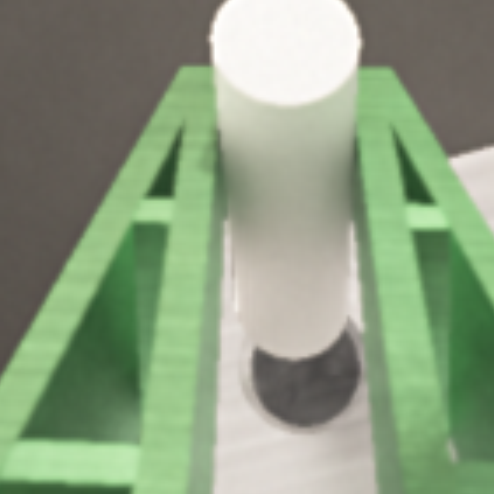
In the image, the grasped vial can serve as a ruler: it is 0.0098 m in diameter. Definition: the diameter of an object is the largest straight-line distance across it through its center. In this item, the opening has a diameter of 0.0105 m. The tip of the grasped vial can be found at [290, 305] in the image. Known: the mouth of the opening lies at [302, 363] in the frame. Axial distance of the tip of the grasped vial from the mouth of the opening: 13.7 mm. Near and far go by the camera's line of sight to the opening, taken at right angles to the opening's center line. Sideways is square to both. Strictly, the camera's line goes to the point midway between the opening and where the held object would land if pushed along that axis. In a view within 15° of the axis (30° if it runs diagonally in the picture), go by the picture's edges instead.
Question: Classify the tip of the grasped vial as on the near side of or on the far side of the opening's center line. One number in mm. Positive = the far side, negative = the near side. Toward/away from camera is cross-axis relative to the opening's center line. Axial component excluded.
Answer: -1

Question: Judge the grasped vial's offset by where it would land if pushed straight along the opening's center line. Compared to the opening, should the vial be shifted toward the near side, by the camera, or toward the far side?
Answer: Toward the far side, 1 mm.

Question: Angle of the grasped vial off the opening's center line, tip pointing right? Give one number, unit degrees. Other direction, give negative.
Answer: -11.1

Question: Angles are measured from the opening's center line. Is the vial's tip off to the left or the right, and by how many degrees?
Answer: The left, 11.1°
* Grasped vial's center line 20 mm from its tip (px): [288, 190]
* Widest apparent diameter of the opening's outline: 117 px
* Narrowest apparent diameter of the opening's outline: 110 px
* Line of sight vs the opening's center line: 22.1°
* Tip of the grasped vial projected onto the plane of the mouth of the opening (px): [320, 364]
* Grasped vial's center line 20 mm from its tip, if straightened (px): [238, 203]
